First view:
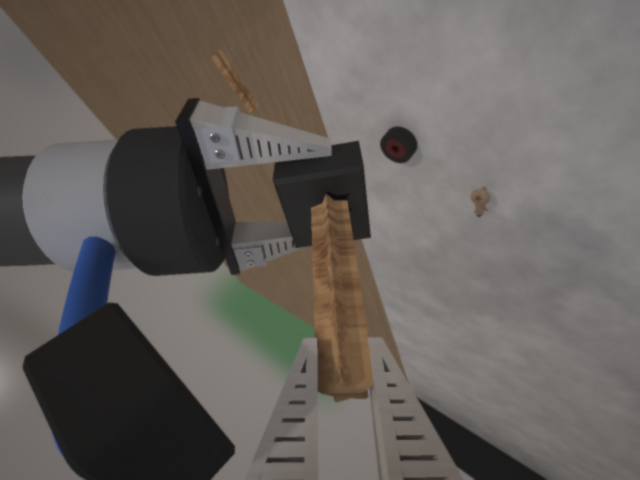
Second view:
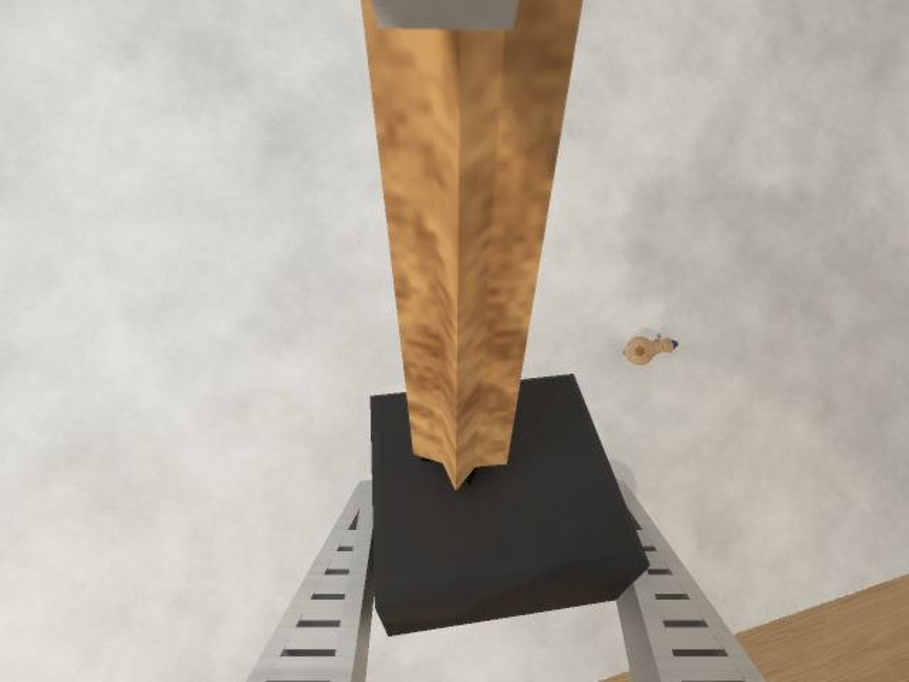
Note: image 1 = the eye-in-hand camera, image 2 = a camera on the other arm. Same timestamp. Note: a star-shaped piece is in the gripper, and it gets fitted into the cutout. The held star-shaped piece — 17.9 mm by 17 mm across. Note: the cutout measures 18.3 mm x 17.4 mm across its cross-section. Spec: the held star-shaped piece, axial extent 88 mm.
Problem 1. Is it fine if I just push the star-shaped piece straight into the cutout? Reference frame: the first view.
Not yet. Turn the star-shaped piece 15° counterclockwise, as seen from its tail end. Move the star-shaped piece 2.8 mm right. Then push it straight in.
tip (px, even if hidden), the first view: [330, 207]
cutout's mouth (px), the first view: [335, 204]
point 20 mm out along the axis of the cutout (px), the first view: [337, 232]
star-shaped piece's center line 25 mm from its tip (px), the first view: [333, 243]
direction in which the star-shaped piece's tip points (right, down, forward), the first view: [-0.04, -0.71, 0.71]
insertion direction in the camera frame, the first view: [-0.01, -0.71, 0.71]
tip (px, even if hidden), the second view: [461, 448]
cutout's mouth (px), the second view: [462, 442]
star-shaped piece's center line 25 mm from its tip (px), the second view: [463, 364]
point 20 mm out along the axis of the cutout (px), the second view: [464, 382]
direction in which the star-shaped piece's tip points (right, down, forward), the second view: [0.00, 0.69, 0.72]
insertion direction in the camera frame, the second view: [-0.01, 0.68, 0.74]
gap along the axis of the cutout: 2.6 mm
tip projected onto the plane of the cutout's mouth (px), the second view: [461, 454]
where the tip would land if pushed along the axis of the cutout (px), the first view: [330, 204]
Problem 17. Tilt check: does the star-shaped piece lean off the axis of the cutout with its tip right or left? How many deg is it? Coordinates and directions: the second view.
0°
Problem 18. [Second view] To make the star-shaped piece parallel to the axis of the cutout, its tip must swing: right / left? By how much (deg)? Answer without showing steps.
0°
